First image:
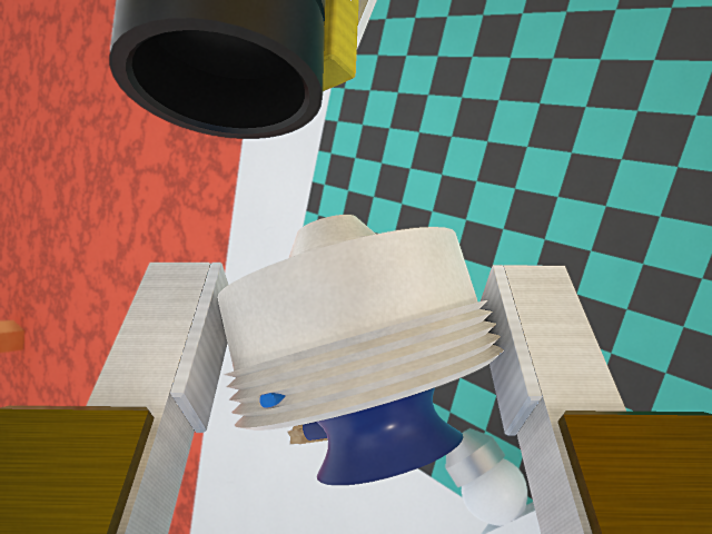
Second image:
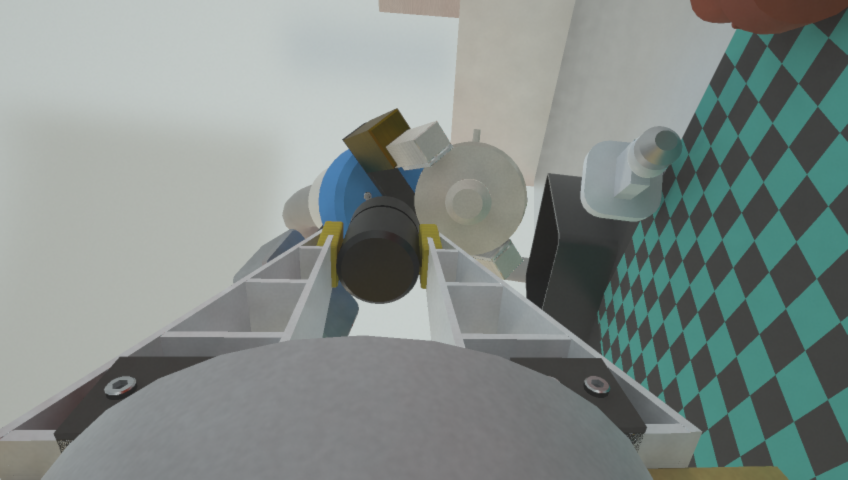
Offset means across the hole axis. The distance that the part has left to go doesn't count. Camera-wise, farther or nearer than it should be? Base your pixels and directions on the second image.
Nearer
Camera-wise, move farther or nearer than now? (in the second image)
Farther
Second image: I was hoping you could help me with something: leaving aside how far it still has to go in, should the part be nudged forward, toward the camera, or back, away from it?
back
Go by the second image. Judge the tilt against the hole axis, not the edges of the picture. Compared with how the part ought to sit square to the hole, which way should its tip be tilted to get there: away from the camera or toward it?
Away from the camera
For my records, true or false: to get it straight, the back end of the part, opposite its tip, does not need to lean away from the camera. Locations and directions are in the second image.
True
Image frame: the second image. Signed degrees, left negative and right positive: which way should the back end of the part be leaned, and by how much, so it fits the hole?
-9°
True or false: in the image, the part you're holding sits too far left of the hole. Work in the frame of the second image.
False
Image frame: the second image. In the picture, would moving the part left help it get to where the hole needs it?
Yes
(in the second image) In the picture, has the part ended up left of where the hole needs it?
No
